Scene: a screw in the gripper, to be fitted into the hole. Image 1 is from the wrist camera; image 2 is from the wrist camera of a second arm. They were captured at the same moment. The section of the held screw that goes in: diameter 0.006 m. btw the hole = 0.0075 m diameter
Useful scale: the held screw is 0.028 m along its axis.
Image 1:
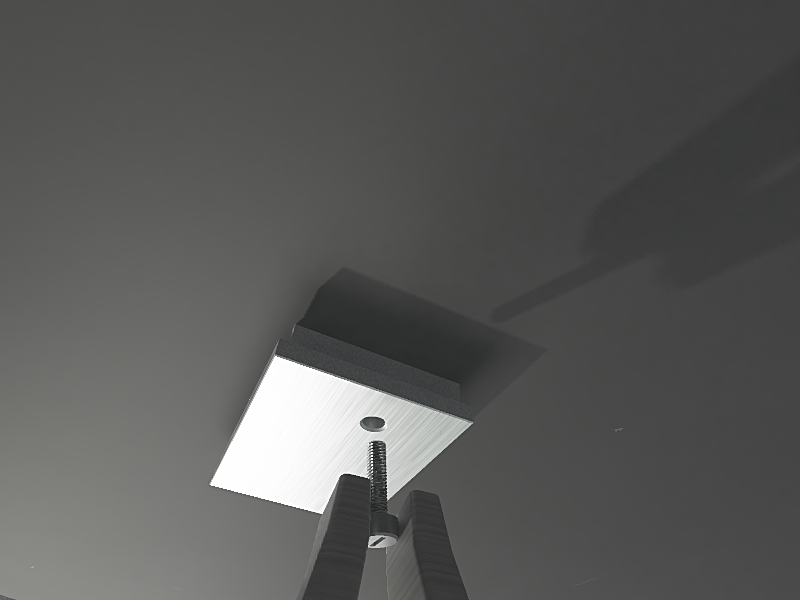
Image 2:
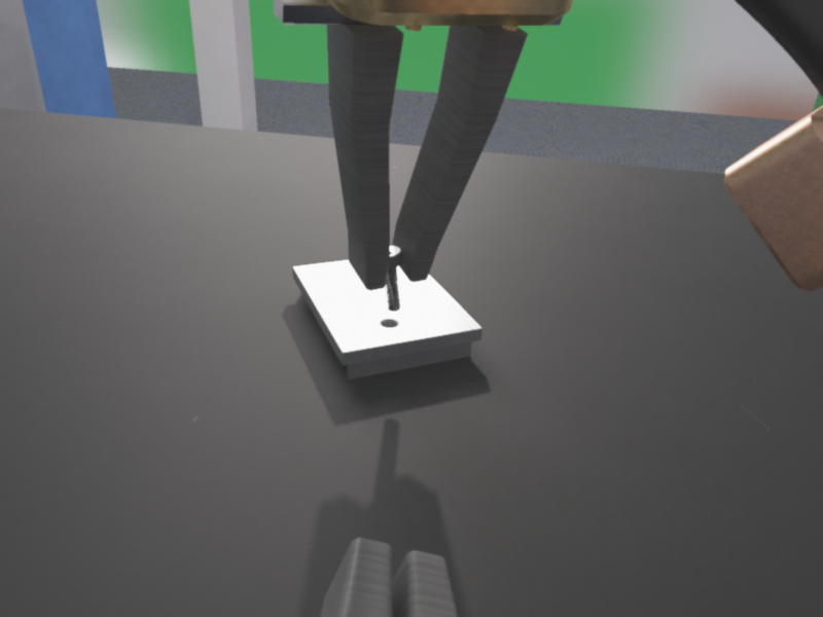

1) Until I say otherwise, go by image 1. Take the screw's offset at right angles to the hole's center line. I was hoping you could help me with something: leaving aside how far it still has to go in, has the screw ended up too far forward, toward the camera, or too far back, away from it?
forward
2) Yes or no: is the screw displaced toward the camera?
Yes
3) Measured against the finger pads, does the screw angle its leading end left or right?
Left
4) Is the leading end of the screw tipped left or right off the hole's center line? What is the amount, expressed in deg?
Left, 5.8 degrees
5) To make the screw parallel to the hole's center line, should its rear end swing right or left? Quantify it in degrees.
Left, 5.8 degrees
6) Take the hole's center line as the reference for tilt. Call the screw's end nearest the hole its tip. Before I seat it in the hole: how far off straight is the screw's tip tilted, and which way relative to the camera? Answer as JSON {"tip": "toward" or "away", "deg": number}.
{"tip": "toward", "deg": 4.1}
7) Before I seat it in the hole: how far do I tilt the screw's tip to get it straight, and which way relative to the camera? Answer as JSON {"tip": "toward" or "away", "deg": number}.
{"tip": "away", "deg": 4.1}
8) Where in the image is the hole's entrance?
(373, 424)
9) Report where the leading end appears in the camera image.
(376, 444)
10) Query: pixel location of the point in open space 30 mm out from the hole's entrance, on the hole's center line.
(363, 516)
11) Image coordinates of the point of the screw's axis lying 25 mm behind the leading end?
(377, 531)
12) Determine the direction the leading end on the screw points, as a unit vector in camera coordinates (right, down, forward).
[-0.04, -0.73, 0.68]
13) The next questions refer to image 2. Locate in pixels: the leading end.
(394, 308)
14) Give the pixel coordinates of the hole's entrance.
(389, 323)
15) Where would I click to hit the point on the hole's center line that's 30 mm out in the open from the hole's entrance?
(391, 262)
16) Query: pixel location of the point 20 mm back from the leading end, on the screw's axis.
(389, 267)
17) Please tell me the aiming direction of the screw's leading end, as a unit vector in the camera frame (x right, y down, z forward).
[0.08, 0.87, 0.49]
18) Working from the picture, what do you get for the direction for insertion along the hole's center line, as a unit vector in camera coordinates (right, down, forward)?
[-0.04, 0.88, 0.47]
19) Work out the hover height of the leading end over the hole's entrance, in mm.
9.8 mm
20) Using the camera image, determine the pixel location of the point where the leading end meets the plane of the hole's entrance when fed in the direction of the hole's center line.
(393, 328)
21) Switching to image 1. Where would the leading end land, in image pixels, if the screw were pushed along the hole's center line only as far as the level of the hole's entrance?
(379, 416)
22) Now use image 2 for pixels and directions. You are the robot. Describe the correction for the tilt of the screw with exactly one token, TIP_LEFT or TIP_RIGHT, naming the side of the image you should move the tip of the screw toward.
TIP_LEFT
